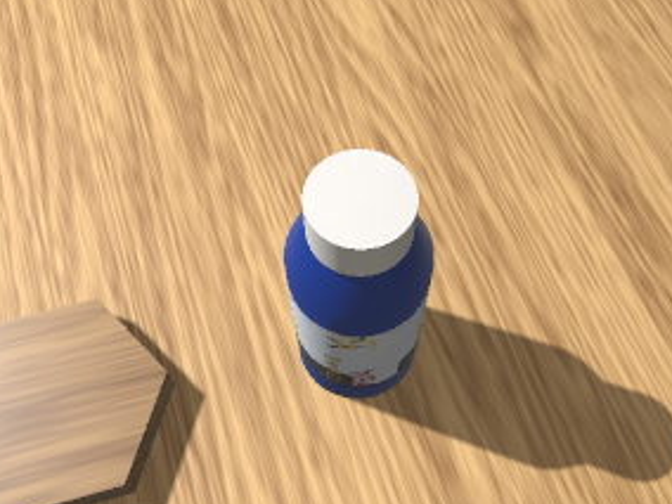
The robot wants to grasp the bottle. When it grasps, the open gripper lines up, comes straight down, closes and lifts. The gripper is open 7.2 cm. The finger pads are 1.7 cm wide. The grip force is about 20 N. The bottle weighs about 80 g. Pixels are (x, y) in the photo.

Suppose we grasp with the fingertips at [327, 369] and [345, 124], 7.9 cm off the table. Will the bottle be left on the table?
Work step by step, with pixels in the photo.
Way in: clear.
The fingers overlap it by 1.9 cm from their tips.
Width at the pads: 2.9 cm
Once gripped, the pads press on it about 25° from head-on.
Weight: about 80 g
Center of mass: [358, 290], 0.6 cm horizontally from the middle of where it's gripped
The pads can hold that.
Answer: No.
